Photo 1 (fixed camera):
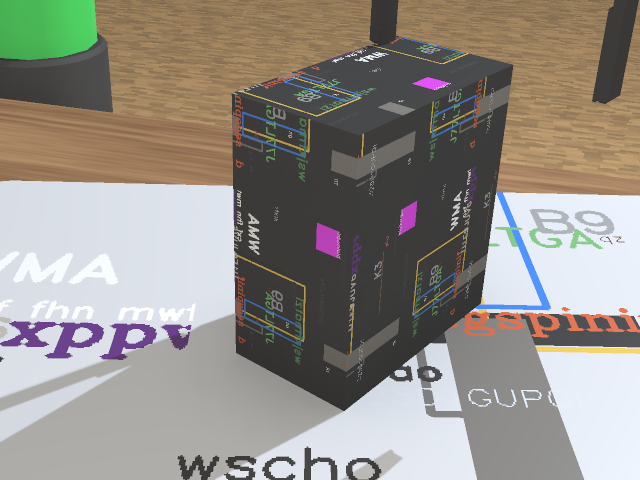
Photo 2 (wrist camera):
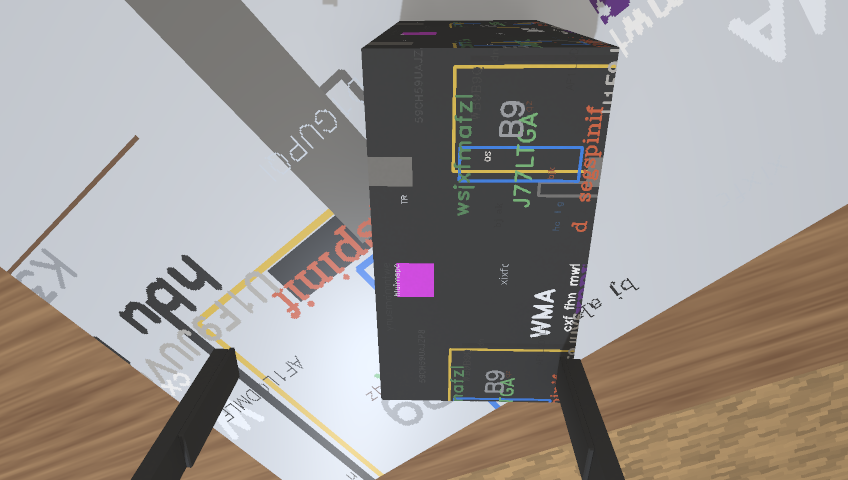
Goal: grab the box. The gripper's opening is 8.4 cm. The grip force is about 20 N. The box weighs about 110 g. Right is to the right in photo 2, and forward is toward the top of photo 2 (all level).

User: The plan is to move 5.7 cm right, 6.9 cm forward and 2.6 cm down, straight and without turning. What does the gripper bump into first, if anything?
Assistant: The box

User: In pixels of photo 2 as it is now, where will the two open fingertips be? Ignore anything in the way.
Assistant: [458, 77] and [803, 83]

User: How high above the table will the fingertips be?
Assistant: 7.5 cm
